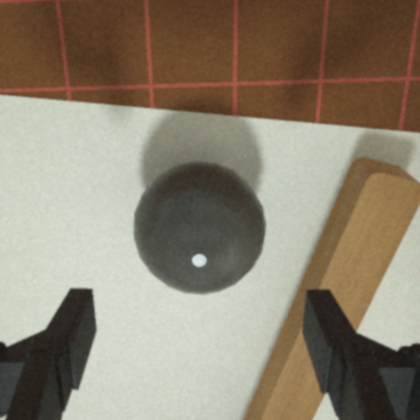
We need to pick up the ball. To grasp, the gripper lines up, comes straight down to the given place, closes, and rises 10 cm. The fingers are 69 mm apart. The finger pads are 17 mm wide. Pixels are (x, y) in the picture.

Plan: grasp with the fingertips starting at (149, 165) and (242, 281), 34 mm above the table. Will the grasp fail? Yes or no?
No
